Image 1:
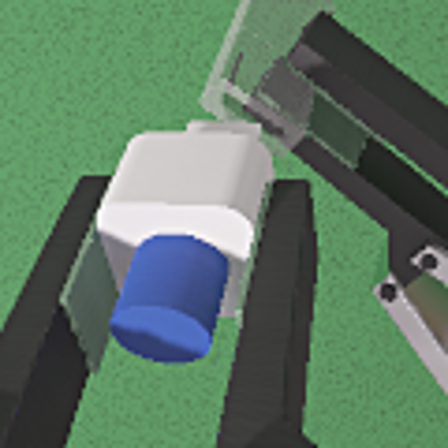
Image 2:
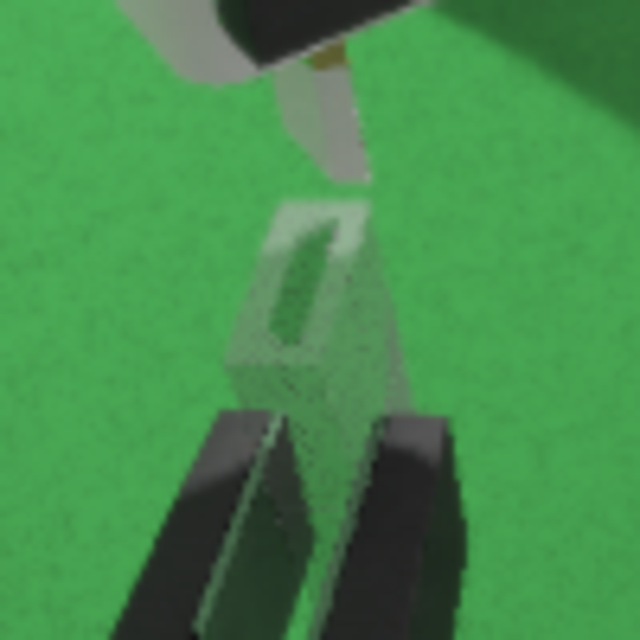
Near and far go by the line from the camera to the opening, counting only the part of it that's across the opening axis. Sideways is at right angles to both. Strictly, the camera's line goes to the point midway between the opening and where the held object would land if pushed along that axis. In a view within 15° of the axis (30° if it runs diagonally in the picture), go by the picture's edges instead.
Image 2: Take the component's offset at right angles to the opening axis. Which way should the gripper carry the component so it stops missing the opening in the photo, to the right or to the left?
It should carry it to the left.

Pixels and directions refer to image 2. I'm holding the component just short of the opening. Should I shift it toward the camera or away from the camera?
I should shift it toward the camera.

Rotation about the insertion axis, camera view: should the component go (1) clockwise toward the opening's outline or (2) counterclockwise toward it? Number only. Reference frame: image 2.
1

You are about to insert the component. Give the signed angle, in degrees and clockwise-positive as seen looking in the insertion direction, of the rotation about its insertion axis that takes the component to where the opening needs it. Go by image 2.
+41°

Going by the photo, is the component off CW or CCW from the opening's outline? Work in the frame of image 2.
It's off 41° CCW.
